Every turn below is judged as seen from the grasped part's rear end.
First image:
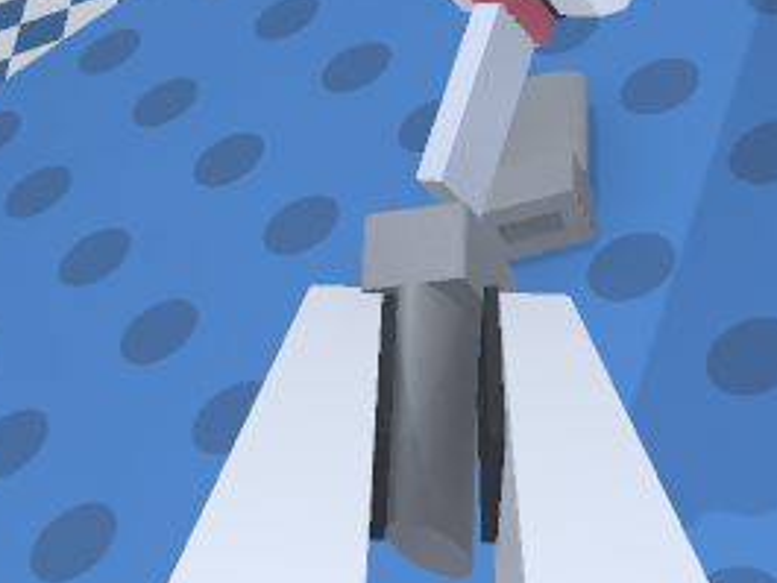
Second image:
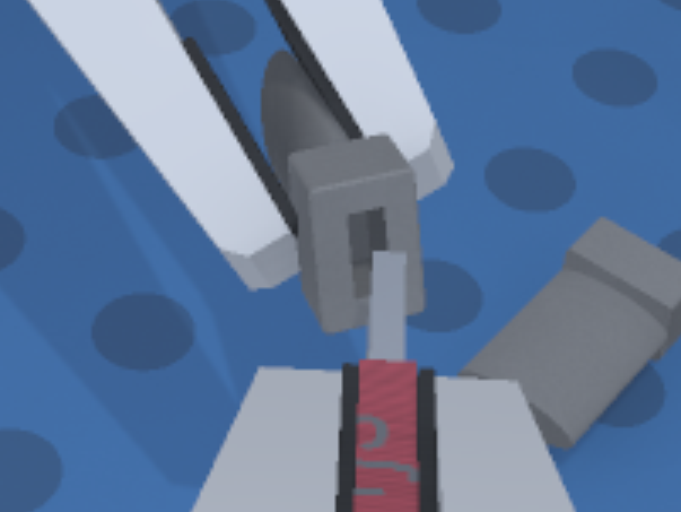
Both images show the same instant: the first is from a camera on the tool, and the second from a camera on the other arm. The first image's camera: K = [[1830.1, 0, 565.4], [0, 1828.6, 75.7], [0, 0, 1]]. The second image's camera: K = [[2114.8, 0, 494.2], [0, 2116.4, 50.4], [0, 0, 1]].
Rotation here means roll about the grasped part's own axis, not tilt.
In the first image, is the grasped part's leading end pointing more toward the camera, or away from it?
Away

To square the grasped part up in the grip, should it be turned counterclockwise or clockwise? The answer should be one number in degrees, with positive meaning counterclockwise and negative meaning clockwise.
-21.4
